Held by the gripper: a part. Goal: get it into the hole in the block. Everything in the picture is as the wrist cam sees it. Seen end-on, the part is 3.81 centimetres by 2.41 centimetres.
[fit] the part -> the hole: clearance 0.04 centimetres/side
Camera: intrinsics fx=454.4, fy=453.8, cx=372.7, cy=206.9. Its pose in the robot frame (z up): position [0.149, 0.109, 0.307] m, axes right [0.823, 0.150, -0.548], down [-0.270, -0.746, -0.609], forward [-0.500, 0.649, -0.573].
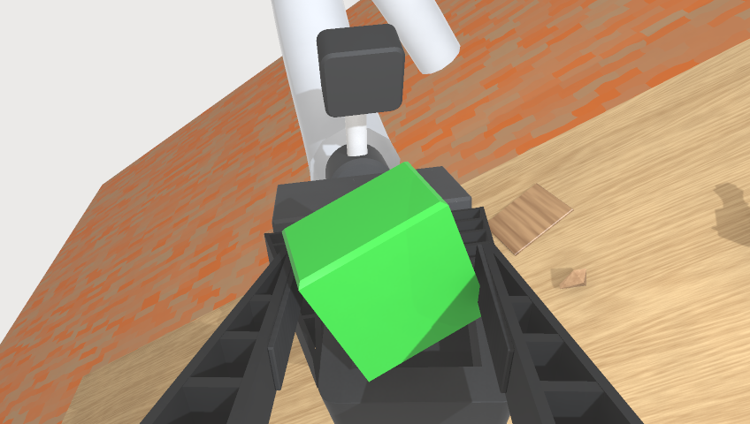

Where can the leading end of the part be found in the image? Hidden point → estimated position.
(414, 318)

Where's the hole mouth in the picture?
(414, 328)

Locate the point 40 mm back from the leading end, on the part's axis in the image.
(360, 223)

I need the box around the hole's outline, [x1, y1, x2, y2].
[351, 293, 482, 368]

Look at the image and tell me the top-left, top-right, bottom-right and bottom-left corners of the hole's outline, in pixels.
(355, 296), (471, 293), (482, 366), (351, 368)

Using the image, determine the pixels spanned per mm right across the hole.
3.2

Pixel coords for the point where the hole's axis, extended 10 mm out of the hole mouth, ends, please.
(413, 313)

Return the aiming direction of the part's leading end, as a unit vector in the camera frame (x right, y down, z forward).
[0.38, 0.72, 0.58]

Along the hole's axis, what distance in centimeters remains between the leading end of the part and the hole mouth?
1.15 cm

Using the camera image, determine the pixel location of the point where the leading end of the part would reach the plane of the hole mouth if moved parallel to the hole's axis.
(414, 336)

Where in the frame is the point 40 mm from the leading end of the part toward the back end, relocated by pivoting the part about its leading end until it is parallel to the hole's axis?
(410, 234)

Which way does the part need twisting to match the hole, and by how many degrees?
Clockwise, 23°

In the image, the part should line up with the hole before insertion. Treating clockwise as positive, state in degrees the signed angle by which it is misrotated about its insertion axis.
-23°

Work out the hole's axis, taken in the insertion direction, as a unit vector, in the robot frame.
[-0.48, 0.00, -0.88]

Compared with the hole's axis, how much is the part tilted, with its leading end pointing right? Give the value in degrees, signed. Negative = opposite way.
17

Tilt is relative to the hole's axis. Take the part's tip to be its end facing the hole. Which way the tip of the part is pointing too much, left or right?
It points too much to the right.

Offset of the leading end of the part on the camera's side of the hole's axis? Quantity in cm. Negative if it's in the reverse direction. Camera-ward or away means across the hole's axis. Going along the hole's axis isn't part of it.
0.25

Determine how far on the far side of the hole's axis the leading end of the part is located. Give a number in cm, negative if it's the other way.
-0.25

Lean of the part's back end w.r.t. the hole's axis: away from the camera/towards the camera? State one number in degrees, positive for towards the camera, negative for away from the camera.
-9

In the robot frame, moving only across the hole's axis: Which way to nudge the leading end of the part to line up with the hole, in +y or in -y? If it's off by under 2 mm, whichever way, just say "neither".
+y

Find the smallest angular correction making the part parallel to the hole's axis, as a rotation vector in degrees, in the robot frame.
[5, 18, -3]

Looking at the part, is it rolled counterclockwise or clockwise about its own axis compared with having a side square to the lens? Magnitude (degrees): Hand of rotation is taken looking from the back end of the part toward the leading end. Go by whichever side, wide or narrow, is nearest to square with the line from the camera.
0°

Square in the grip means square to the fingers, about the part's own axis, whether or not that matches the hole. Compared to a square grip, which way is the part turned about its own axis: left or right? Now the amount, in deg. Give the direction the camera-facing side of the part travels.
Right, 22°

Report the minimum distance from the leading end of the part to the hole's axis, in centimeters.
0.25 cm
